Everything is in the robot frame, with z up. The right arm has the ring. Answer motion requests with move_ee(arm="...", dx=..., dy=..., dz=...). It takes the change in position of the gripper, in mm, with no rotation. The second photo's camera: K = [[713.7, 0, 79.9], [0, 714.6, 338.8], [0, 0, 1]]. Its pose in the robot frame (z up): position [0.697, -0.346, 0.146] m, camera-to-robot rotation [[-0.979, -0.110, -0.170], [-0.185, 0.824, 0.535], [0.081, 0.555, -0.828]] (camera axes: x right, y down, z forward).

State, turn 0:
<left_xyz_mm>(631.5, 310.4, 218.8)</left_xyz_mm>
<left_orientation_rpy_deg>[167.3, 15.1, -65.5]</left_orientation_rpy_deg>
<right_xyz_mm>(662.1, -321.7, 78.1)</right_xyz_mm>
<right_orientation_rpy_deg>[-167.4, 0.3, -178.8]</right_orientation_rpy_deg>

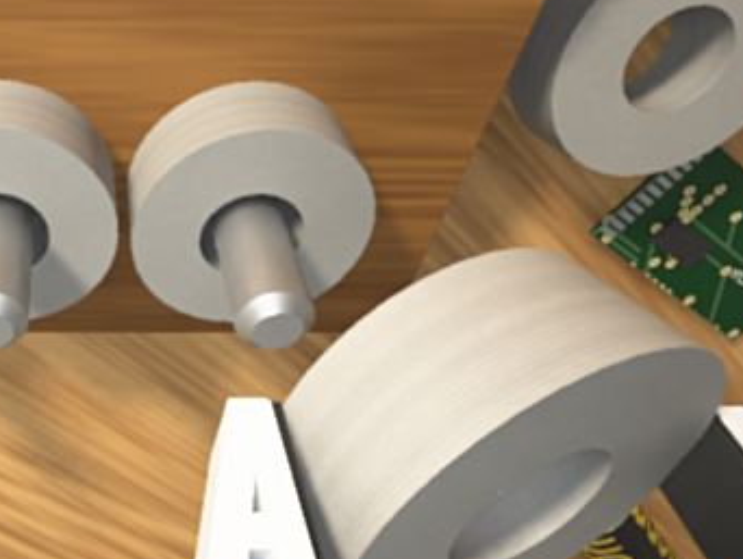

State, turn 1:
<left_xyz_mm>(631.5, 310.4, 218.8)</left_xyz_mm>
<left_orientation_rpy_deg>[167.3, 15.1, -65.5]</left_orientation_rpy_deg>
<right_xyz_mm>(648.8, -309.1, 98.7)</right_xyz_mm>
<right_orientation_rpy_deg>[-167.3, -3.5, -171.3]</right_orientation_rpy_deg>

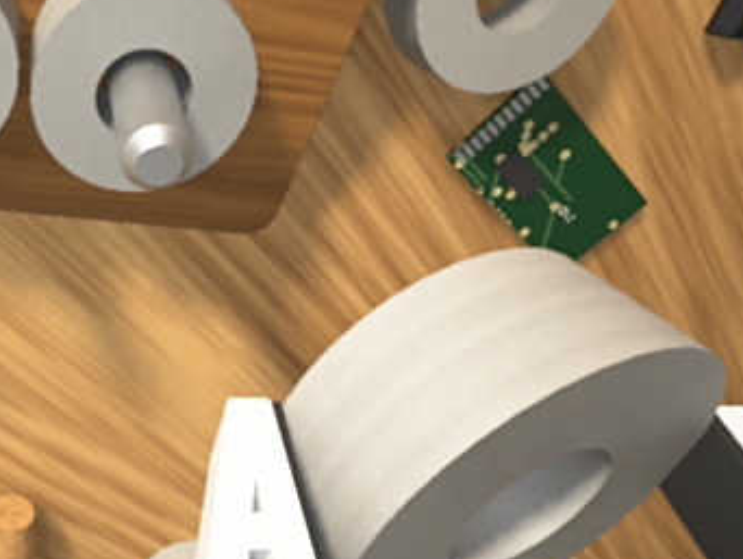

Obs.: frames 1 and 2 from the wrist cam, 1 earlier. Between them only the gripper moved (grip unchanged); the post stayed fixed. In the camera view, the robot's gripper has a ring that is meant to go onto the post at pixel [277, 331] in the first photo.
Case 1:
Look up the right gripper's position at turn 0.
(662.1, -321.7, 78.1)

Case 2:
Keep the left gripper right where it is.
move_ee(arm="left", dx=0.0, dy=0.0, dz=0.0)
